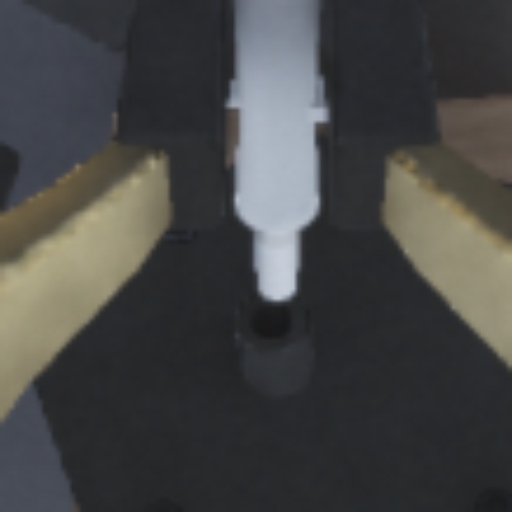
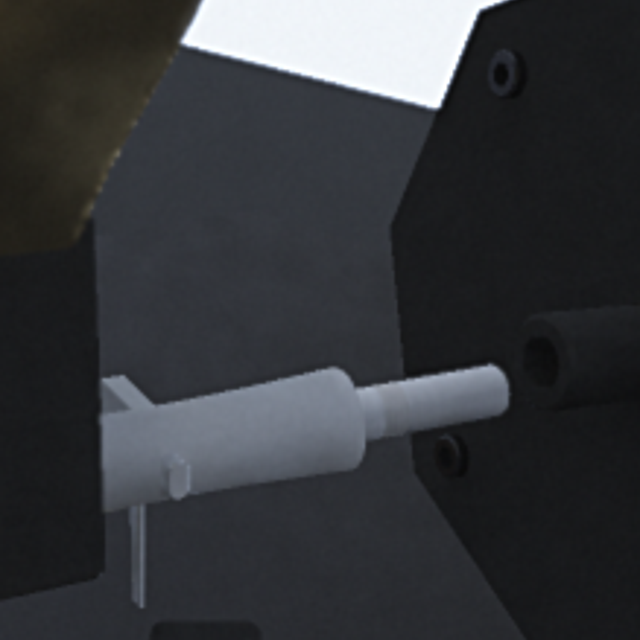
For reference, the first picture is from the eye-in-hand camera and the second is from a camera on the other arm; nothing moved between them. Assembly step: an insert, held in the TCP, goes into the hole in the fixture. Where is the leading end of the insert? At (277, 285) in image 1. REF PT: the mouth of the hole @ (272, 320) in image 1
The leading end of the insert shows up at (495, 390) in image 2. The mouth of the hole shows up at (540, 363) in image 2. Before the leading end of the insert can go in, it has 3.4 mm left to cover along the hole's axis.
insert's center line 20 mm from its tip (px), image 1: (277, 154)
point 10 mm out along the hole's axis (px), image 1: (265, 270)
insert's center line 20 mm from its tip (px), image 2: (257, 434)
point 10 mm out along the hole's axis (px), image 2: (435, 374)
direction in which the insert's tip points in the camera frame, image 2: [0.85, -0.16, 0.51]
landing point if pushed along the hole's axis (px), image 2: (530, 385)
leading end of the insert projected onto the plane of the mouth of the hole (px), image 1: (279, 302)

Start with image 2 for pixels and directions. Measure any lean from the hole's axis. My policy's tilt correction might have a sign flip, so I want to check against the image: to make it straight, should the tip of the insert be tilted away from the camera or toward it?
The tip should be tilted away from the camera.

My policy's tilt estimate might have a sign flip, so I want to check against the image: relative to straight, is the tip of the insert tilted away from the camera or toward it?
The tip is tilted toward the camera.

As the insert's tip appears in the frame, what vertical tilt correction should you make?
Tip tilted down

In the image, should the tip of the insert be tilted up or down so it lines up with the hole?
down

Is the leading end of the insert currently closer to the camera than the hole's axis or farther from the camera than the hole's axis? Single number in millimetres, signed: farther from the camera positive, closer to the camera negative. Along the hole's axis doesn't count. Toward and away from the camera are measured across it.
1.5

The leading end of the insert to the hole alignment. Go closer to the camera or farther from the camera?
closer
